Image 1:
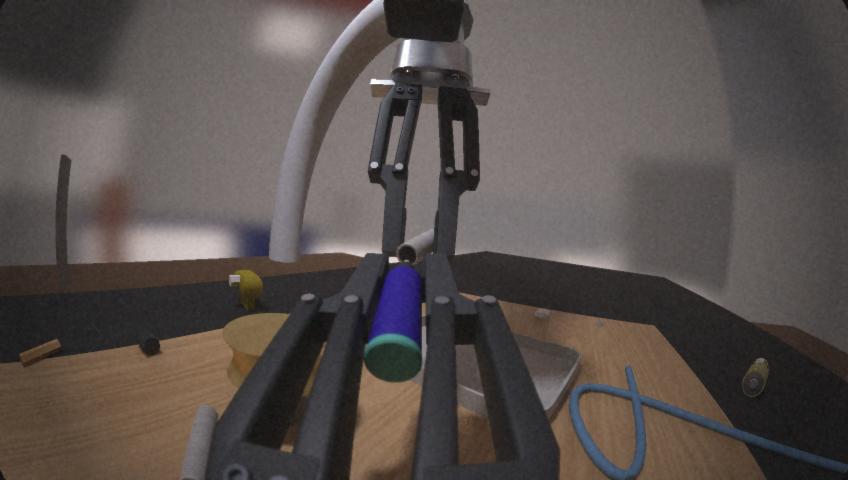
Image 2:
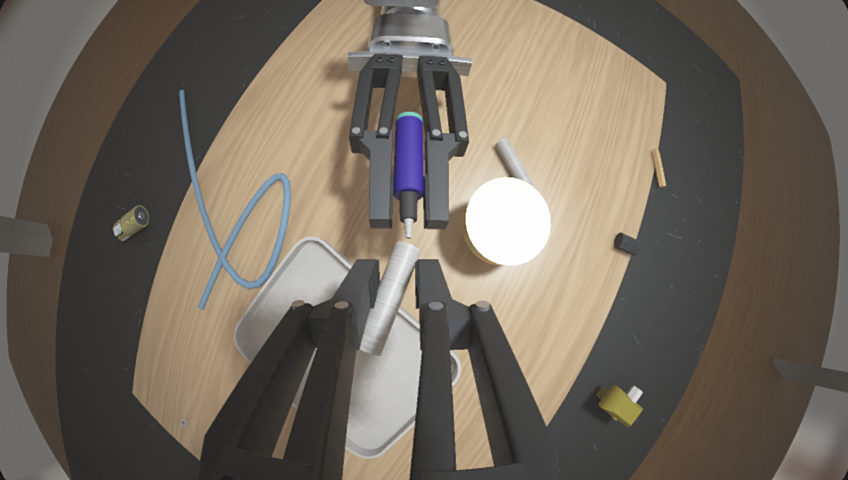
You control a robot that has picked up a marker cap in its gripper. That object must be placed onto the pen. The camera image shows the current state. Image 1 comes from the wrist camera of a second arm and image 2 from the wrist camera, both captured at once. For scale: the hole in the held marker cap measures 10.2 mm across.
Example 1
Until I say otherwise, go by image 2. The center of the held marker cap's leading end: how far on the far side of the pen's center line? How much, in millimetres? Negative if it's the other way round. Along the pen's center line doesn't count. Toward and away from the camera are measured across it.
-2
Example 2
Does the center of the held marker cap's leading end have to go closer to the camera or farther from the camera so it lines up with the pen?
Farther
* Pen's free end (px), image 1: [406, 262]
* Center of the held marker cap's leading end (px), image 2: [408, 246]
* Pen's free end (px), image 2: [408, 237]
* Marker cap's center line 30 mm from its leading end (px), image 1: [427, 242]
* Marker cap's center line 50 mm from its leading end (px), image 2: [369, 345]
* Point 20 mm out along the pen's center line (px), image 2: [408, 278]
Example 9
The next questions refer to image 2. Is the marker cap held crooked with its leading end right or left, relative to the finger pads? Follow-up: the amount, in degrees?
Right, 21.1 degrees
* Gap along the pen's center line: 5 mm
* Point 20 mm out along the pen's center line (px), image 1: [408, 249]
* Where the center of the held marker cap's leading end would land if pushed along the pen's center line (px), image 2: [408, 236]
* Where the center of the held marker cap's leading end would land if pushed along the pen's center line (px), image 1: [406, 259]
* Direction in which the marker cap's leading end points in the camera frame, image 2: [0.35, -0.90, 0.27]
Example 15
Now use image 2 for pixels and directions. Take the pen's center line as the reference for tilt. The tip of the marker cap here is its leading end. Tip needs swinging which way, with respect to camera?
Away from the camera.
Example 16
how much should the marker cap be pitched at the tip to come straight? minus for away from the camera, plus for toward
-3.8°
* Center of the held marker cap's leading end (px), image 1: [407, 255]
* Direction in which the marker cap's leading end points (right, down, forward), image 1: [-0.36, 0.21, -0.91]
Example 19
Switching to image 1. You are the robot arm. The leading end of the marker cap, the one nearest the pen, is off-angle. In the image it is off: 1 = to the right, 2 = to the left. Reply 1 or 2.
2
